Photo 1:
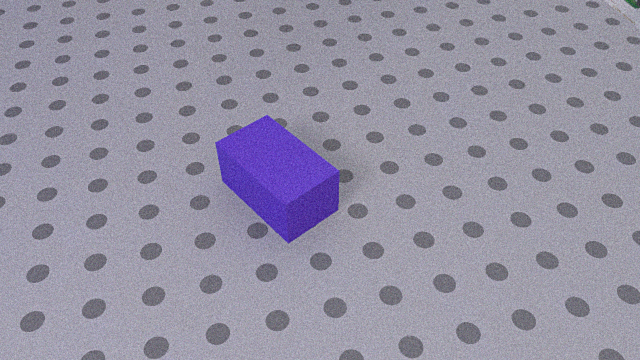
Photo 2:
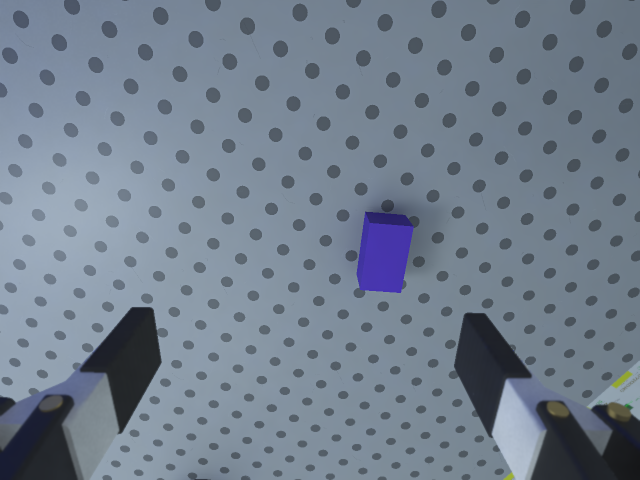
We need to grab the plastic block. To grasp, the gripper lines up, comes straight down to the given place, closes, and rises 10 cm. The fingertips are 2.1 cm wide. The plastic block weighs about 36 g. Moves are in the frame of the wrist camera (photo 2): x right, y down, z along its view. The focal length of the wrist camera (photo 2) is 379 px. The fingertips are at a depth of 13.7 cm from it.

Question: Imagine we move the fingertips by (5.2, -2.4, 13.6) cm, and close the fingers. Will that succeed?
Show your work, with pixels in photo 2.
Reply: Open fingertips: (312, 254) and (461, 257)
Their height above the table: 1.9 cm
Way in: clear.
The fingers overlap it by 0.6 cm from their tips.
Width at the pads: 3.0 cm
Once gripped, the pads press on it head-on.
Weight: about 36 g
Center of mass: (382, 252), 0.1 cm horizontally from the middle of where it's gripped
The pads can hold that.
Answer: Yes

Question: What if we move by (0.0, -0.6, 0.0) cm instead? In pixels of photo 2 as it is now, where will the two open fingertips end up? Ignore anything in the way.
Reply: (158, 320) and (458, 325)

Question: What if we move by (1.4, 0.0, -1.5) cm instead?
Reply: (183, 348) and (519, 353)

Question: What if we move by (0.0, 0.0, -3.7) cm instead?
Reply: (97, 372) and (508, 377)

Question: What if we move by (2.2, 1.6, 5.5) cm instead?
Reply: (249, 339) and (462, 342)
